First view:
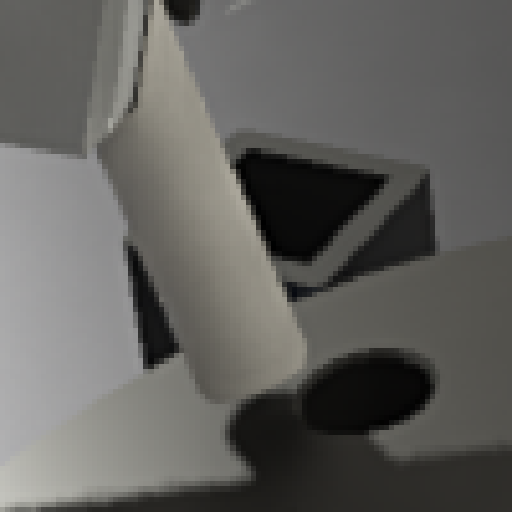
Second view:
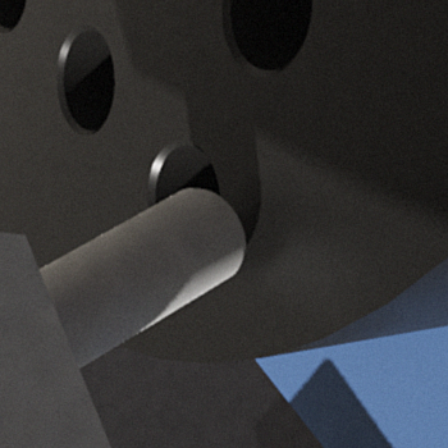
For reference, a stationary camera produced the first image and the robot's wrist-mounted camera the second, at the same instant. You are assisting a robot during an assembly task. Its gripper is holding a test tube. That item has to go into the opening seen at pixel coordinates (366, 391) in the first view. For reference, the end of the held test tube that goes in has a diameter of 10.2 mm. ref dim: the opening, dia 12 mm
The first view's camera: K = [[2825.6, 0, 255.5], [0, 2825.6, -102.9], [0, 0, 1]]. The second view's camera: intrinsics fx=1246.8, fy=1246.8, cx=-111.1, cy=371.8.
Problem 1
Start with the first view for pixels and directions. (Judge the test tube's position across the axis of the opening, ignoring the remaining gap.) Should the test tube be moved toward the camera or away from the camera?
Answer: toward the camera
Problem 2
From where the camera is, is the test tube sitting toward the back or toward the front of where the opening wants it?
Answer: back
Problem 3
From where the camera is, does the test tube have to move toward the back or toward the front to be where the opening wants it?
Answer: front
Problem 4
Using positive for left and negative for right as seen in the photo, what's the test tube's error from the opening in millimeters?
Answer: +9.0 mm
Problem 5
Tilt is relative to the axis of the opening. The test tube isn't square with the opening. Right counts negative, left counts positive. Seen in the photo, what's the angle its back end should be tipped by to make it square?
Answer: -9°
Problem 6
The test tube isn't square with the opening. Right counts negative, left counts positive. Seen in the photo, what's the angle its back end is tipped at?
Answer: 9°
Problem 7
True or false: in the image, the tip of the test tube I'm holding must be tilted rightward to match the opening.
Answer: False
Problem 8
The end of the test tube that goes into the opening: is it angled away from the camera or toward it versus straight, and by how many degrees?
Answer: Toward the camera, 17°
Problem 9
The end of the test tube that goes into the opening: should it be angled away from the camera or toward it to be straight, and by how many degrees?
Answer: Away from the camera, 17°
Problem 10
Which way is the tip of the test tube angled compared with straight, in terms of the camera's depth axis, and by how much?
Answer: Toward the camera, 17°
